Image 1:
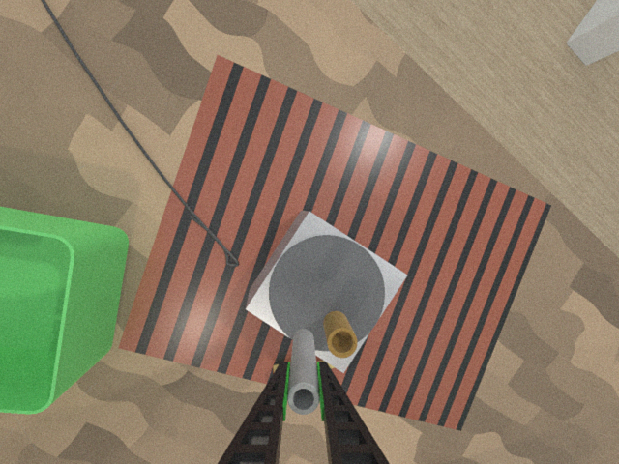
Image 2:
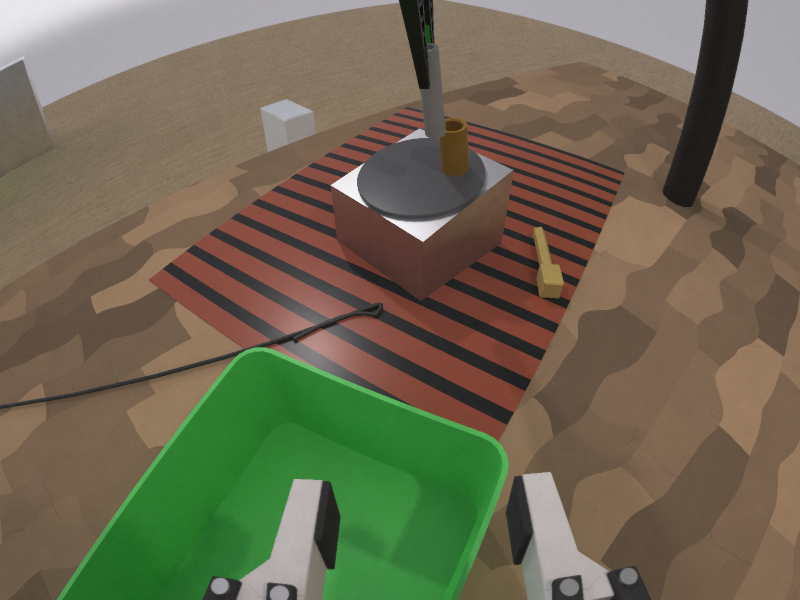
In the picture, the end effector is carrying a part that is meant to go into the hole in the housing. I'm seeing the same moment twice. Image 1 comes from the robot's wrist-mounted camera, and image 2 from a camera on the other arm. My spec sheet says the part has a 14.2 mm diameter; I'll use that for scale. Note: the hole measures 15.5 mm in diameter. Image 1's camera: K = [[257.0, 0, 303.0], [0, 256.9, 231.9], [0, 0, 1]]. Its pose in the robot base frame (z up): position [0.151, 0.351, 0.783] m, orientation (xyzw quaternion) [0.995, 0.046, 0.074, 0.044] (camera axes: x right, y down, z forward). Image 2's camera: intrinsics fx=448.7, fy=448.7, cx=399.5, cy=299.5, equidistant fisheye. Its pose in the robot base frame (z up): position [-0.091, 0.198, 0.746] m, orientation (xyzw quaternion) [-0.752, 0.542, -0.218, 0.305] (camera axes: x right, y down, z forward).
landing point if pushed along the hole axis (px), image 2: (436, 145)
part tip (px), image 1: (303, 339)
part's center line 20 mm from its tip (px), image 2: (432, 107)
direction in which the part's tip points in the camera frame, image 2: [0.13, 0.60, 0.79]
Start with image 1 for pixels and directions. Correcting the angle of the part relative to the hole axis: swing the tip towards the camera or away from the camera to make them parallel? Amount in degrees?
0°
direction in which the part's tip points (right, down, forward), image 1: [0.00, 0.00, 1.00]
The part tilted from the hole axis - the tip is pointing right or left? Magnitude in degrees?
0°
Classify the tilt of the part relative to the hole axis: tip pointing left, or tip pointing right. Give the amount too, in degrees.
0°
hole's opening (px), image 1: (342, 343)
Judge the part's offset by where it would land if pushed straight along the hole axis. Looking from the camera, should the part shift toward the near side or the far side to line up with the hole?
Far side
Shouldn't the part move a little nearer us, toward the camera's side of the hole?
No
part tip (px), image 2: (435, 132)
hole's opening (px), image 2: (452, 125)
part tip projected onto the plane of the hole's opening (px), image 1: (303, 333)
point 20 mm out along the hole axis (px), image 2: (450, 101)
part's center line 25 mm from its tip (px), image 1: (303, 356)
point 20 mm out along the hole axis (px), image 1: (347, 356)
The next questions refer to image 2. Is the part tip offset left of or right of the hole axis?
left
